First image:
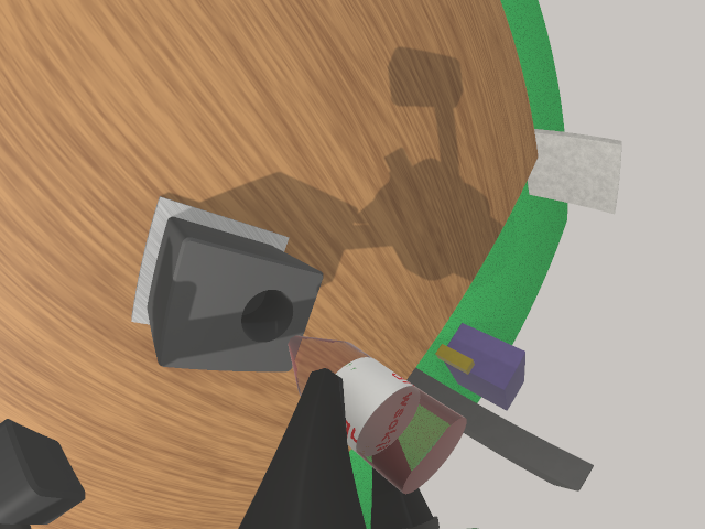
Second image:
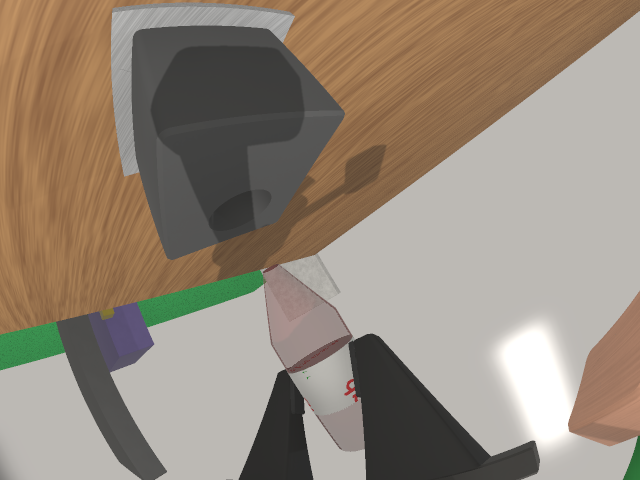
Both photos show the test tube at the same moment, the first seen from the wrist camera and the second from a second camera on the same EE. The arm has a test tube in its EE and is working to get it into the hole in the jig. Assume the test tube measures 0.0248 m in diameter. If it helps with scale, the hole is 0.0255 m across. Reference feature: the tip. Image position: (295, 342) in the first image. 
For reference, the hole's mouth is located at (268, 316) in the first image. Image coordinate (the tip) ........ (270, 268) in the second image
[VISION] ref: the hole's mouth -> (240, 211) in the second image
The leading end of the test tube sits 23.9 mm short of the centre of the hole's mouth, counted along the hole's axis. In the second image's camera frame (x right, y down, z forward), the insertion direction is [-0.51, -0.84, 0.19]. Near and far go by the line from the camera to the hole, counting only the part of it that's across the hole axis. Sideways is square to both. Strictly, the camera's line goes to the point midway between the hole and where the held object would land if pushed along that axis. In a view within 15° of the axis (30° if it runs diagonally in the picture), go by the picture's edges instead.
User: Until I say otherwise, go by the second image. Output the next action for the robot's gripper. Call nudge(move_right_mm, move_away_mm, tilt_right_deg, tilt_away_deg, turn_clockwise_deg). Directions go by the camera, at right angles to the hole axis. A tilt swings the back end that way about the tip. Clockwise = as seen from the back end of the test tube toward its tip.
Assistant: nudge(0.0, 0.1, 0, 0, 0)
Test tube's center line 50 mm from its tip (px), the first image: (390, 423)
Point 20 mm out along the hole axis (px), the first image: (290, 338)
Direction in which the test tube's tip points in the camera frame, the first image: [-0.64, -0.28, 0.71]
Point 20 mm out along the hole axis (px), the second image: (265, 258)
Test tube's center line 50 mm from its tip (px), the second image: (345, 393)
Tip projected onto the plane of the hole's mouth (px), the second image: (240, 211)
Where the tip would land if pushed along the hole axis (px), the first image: (268, 317)
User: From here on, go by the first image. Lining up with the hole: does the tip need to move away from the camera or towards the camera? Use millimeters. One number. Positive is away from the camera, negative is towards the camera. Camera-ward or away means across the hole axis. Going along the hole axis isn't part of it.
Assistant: 0.0
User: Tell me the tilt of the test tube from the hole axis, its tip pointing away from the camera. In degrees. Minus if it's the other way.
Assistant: 0
